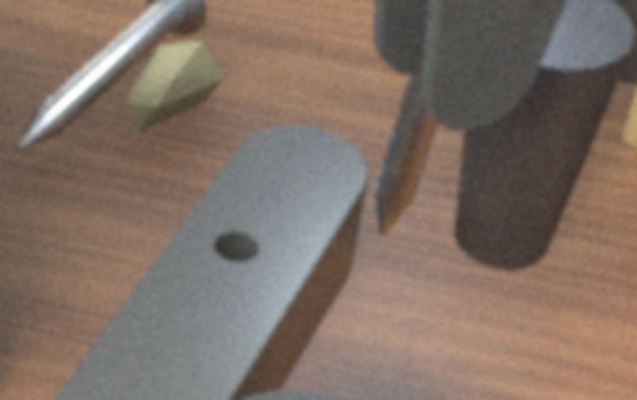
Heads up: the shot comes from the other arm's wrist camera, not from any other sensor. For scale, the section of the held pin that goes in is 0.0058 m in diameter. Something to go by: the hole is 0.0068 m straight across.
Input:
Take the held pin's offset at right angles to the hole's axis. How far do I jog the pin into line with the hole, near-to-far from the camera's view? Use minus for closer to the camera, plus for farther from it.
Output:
-7 mm
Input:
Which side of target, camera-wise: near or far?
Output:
Far.
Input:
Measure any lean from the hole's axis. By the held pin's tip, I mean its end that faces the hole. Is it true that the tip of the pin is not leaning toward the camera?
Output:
Yes
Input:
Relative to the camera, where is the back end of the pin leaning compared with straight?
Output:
Toward the camera
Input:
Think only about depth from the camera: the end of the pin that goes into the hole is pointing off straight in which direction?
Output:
Away from the camera
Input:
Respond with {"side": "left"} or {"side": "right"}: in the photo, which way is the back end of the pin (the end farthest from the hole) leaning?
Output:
{"side": "right"}
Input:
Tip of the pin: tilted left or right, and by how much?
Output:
Left by 4°
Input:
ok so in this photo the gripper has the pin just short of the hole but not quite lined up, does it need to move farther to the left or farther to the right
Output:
farther to the left
